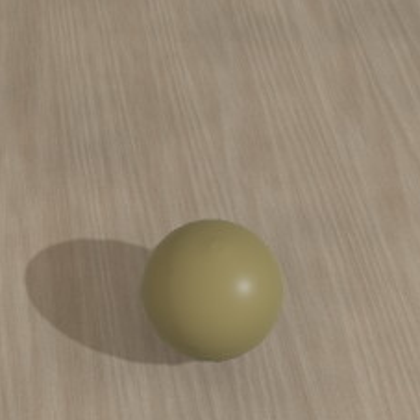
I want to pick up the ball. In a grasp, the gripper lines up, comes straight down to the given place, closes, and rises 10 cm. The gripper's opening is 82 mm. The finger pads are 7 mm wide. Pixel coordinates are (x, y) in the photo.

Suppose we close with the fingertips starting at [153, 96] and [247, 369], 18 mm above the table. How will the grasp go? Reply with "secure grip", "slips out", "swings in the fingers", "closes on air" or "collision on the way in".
secure grip
